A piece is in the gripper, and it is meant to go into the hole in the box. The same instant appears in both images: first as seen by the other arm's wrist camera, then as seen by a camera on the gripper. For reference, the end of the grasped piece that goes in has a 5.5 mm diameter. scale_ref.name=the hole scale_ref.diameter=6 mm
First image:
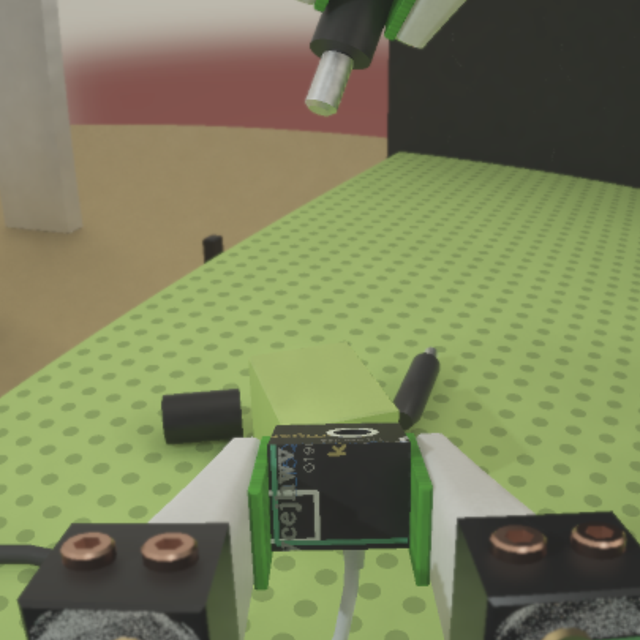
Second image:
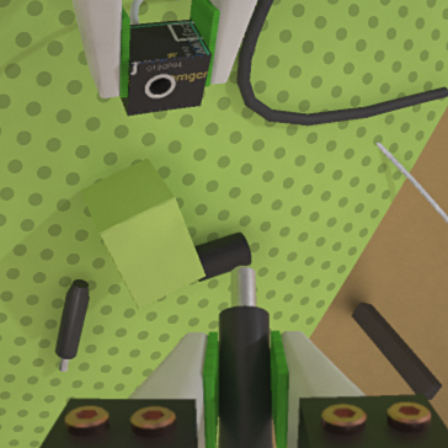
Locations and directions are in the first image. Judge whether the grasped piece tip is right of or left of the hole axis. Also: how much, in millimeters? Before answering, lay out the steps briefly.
Tip at [319, 110], hole at [352, 432]
Gap along the axis ≈ 52.3 mm
Pushed straight in, it lands at [327, 424]
Its miss has a component of 25.1 px left
Scale that way ≈ 6.24 px/mm
Offset = 25.1 / 6.24 = 4.0 mm
Answer: 4.0 mm left
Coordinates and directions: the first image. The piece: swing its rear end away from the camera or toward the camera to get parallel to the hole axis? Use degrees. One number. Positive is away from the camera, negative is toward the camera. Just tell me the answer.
-4
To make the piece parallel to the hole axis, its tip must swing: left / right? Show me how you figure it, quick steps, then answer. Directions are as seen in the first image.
Tip at [319, 110]
20 mm back along its center line: [356, 11]
If it were straight, that would be at [316, 2]
The difference has a component of 39.4 px right
At about 5.89 px/mm, that's 39.4 / 5.89 = 6.7 mm
Its rear end leans asin(6.7 / 20) = 20° that way, so its tip points left
Answer: Right
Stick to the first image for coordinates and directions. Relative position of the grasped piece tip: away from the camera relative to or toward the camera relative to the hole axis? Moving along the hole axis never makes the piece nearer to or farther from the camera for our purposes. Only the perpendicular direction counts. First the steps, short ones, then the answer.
The first image: tip at [319, 110], hole at [352, 432]
The second image: tip at [243, 269], hole at [160, 86]
Let g be the gap along the axis, d the offset away from the first image's camera, and s the offset to the right in the first image
s ≈ -4.0 mm
In the first image it looks 53.0 mm out along the axis: 0.99 g + 0.17 d = 53.0
In the second image it looks 43.4 mm out along the axis: 0.71 g + 0.65 d - 0.29 s = 43.4
Solving: g = 52.2 mm, d = 8.0 mm
Answer: Away
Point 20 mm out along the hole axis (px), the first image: [349, 302]
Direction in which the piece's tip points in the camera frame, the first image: [-0.31, 0.95, 0.10]
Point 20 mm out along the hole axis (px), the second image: [184, 140]
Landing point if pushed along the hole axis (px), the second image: [171, 107]
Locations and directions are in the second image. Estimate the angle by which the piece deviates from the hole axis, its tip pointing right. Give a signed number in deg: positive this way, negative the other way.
+20
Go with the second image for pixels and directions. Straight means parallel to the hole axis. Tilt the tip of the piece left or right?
Left
